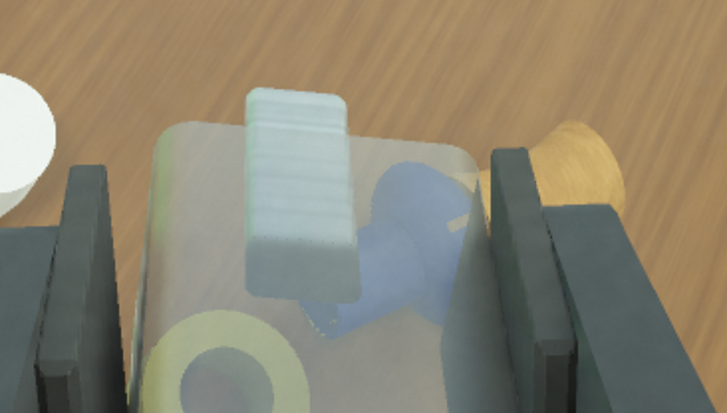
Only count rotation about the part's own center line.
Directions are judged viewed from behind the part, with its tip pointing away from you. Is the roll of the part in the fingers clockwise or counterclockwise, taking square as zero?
clockwise

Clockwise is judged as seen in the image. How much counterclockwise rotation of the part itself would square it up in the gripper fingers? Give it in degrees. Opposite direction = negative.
9

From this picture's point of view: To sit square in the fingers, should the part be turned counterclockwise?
yes

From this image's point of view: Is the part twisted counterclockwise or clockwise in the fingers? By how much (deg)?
9° clockwise

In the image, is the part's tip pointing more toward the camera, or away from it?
away
